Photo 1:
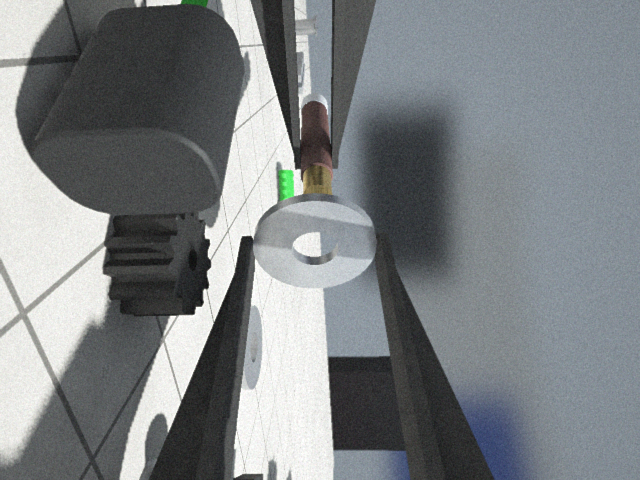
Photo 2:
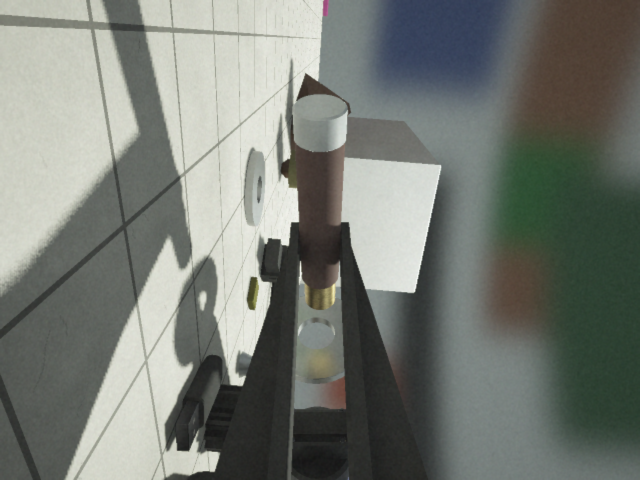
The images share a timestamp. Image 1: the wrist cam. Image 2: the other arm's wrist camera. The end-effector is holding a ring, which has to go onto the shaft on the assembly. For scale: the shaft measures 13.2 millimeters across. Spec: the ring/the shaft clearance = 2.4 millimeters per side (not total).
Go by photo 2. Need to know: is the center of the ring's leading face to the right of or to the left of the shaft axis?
Left
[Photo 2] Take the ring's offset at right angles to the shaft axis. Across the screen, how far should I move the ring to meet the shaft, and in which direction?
1.7 mm to the right
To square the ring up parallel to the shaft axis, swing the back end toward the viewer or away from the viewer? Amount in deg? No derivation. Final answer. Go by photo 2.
0°
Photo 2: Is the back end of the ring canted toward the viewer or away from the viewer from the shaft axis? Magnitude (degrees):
0°
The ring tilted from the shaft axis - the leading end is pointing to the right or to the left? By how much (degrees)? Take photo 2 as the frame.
0°
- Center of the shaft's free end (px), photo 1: (317, 196)
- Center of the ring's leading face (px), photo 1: (314, 240)
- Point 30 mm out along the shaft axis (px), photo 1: (319, 244)
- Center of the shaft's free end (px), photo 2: (319, 297)
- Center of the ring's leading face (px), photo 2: (316, 332)
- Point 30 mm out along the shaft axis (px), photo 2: (319, 335)
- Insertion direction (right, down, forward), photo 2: [0.00, -0.71, -0.70]
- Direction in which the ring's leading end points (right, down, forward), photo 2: [0.00, -0.71, -0.70]
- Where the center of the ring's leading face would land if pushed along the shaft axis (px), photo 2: (316, 297)
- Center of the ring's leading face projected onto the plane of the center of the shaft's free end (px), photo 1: (313, 197)
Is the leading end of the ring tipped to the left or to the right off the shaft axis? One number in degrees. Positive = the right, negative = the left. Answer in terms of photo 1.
0
